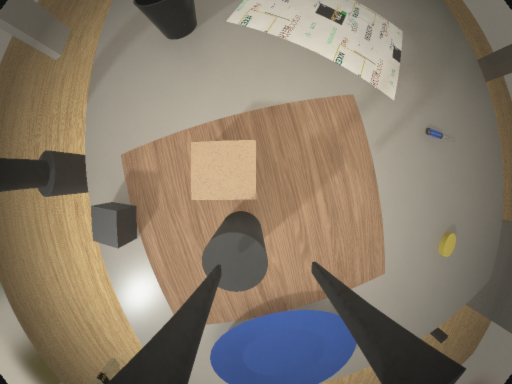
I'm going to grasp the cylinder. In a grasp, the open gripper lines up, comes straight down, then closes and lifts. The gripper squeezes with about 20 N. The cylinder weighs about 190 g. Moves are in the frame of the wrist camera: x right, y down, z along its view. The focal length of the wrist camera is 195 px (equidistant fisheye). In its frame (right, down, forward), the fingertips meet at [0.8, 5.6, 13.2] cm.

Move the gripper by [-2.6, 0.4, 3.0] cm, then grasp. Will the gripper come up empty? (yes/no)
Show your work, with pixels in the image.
Open fingertips: [198, 259] and [272, 260]
Their height above the table: 8.2 cm
Way in: clear.
The fingers overlap it by 1.8 cm from their tips.
Width at the pads: 5.2 cm
Once gripped, the pads press on it about 5° from head-on.
Weight: about 190 g
Center of mass: [238, 243], 0.5 cm horizontally from the middle of where it's gripped
The pads can hold that.
Answer: no

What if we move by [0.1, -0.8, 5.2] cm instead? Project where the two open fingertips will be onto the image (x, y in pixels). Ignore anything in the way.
[230, 241] and [298, 240]

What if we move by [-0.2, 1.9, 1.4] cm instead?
[223, 283] and [303, 281]
